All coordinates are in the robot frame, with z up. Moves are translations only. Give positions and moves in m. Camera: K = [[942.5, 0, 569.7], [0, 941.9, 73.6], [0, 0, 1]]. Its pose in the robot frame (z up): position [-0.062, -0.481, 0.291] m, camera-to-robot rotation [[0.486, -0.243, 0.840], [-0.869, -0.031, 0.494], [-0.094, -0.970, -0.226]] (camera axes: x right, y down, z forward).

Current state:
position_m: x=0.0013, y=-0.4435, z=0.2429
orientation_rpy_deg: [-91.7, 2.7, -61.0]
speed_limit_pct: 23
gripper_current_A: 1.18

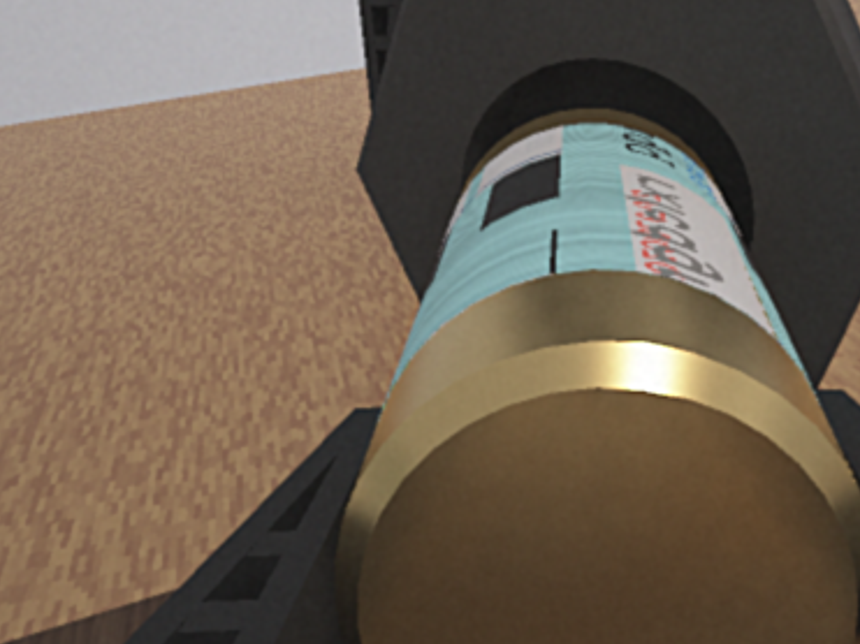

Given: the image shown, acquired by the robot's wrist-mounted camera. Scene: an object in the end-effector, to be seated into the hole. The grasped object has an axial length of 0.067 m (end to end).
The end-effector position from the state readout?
x=0.0013, y=-0.4435, z=0.2429
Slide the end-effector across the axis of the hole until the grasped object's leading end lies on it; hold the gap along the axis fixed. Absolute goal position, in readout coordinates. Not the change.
x=0.0014, y=-0.4436, z=0.2452
